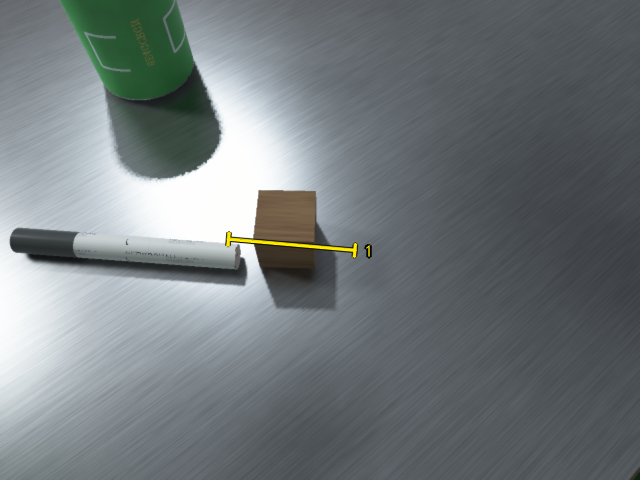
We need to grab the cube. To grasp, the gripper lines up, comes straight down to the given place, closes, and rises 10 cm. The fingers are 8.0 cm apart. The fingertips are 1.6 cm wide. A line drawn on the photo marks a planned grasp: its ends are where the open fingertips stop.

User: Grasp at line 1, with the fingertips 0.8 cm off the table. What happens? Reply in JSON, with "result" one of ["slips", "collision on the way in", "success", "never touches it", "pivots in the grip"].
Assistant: {"result": "collision on the way in"}

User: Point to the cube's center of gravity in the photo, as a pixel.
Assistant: (287, 229)
